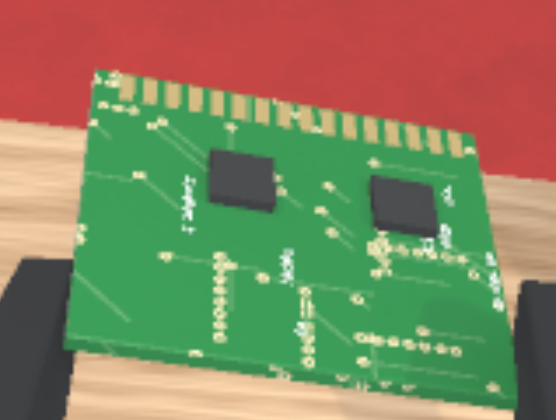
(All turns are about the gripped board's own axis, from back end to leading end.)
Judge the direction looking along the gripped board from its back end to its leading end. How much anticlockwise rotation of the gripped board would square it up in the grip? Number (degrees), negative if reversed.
11.4
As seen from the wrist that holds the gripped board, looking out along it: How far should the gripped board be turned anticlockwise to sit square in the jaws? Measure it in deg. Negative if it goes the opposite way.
11.4
